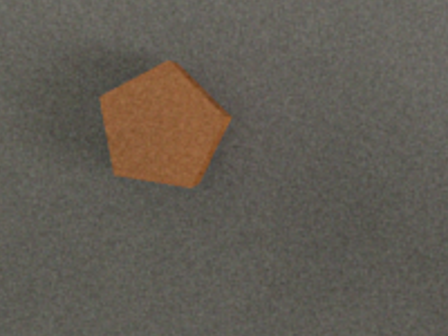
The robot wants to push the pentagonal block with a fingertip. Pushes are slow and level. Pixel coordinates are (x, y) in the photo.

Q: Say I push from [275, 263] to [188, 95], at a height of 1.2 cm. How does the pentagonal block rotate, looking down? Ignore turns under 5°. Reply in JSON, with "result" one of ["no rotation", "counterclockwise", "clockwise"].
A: {"result": "counterclockwise"}
